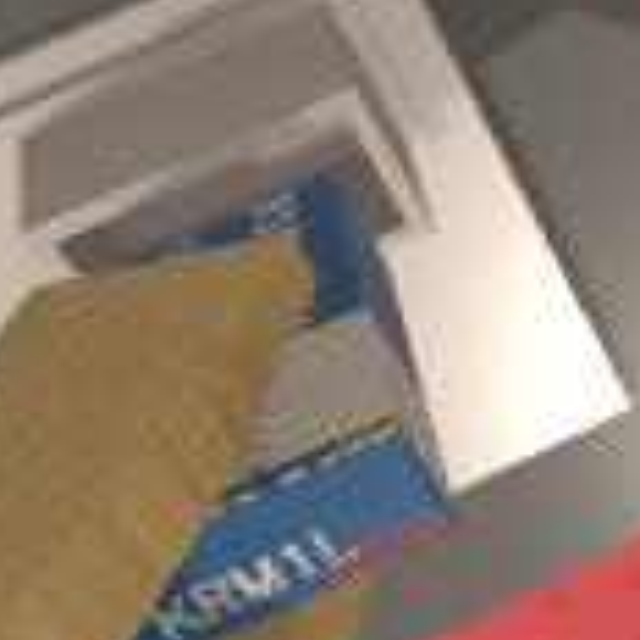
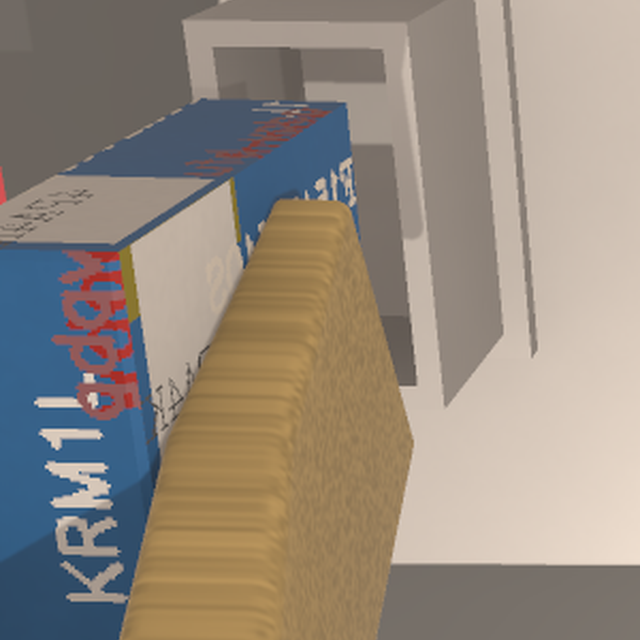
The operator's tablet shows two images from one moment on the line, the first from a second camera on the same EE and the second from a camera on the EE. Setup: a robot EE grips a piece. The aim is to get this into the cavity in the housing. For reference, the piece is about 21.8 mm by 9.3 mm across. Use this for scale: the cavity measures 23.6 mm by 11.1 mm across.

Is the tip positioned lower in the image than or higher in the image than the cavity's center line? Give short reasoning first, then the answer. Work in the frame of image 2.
Tip at [293, 263], cavity at [318, 221]
Gap along the axis ≈ 5.4 mm
Pushed straight in, it lands at [321, 241]
Its miss has a component of 19.4 px toward the bottom of the picture
Scale that way ≈ 14.41 px/mm
Offset = 19.4 / 14.41 = 1.3 mm
Answer: Lower
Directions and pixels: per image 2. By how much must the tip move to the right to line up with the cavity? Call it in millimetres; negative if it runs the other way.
0.0
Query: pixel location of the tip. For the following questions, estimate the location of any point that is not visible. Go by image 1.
[227, 276]
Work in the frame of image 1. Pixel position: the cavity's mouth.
[238, 234]
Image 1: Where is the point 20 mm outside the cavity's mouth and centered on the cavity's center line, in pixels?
[261, 374]
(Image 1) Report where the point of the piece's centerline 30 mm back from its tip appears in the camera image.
[259, 517]
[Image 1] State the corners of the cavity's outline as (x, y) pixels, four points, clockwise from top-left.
[53, 243], [343, 113], [408, 225], [135, 350]
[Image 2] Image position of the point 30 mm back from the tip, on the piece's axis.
[87, 433]
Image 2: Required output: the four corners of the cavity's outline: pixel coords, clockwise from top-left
[212, 46], [383, 48], [417, 386], [257, 385]
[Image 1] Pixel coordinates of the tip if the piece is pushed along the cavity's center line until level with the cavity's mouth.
[222, 241]
